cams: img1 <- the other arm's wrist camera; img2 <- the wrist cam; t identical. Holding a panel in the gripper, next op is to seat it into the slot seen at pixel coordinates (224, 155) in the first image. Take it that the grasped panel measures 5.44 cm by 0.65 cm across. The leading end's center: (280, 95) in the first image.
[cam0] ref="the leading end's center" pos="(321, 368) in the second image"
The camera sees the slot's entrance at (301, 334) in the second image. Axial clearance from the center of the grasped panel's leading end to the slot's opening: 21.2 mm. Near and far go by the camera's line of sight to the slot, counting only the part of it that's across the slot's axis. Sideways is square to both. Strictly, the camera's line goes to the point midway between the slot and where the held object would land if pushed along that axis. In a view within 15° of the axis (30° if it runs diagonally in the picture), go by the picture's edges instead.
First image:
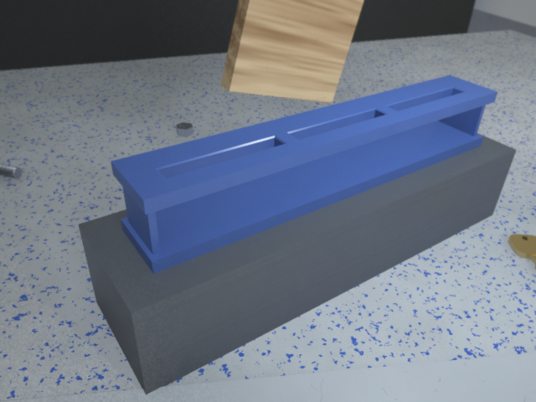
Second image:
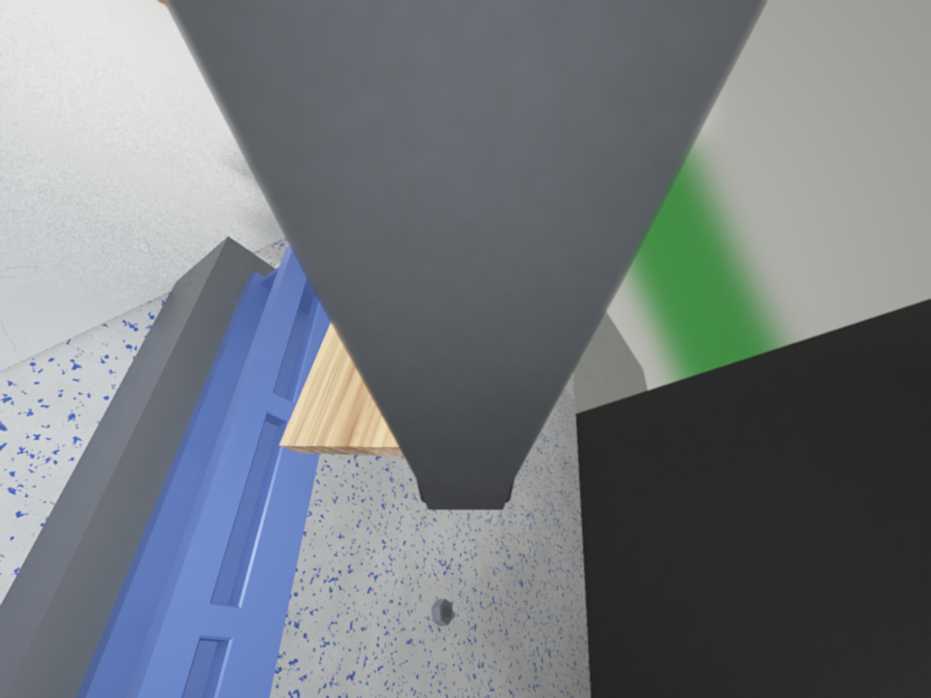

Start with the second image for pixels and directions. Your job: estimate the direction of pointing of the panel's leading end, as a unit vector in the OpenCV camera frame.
[-0.78, 0.12, 0.62]
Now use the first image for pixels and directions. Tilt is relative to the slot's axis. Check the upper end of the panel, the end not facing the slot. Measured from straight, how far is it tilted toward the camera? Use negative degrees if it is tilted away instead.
-9.8°
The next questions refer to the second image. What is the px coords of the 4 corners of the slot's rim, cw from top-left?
(308, 277), (323, 288), (293, 401), (274, 392)
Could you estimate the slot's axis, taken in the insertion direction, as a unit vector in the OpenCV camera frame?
[-0.80, 0.36, 0.48]
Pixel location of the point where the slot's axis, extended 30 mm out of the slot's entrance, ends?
(355, 302)
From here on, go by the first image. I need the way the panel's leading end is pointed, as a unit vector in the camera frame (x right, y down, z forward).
[-0.25, 0.89, 0.39]
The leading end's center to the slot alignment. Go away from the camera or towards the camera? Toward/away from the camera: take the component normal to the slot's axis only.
Towards
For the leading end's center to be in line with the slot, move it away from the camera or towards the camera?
Towards
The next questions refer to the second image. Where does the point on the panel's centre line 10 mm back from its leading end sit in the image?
(339, 365)
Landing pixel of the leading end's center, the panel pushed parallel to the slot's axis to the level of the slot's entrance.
(281, 389)
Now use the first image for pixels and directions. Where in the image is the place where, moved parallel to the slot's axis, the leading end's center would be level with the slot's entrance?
(278, 142)
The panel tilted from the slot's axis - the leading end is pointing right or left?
Left
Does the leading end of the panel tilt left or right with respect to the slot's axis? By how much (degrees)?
12.8° left
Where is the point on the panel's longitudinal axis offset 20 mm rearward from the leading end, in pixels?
(293, 45)
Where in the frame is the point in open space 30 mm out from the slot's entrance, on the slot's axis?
(223, 84)
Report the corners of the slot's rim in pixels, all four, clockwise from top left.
(157, 168), (274, 136), (284, 143), (165, 177)
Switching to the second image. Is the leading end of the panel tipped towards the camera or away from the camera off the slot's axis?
Away
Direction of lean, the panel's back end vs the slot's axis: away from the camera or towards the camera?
Towards
